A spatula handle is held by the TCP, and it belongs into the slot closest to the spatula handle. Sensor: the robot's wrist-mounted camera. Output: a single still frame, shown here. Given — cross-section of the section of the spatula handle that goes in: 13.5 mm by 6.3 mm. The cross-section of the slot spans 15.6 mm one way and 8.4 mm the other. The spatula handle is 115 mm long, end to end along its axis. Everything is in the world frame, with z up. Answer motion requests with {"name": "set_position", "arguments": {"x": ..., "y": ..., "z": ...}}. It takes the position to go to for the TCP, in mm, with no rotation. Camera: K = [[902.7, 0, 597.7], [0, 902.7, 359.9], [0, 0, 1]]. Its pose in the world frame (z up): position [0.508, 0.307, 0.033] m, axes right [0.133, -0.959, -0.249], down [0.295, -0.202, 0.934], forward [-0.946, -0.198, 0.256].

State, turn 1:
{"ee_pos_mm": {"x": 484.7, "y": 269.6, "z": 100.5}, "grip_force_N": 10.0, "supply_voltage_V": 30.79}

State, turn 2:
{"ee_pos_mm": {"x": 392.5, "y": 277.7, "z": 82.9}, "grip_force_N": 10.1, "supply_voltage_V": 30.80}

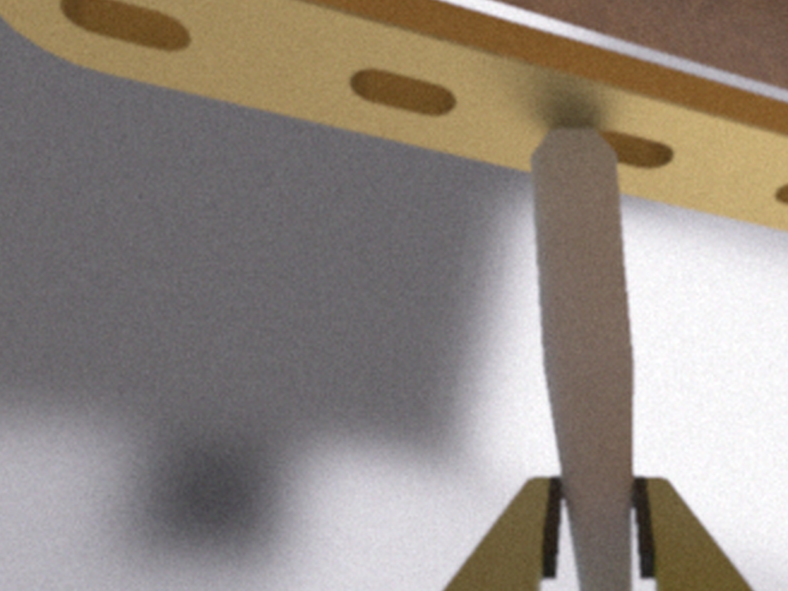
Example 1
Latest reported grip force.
10.1 N
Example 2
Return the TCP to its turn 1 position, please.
{"name": "set_position", "arguments": {"x": 484.7, "y": 269.6, "z": 100.5}}
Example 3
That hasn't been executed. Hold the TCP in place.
{"name": "set_position", "arguments": {"x": 392.5, "y": 277.7, "z": 82.9}}
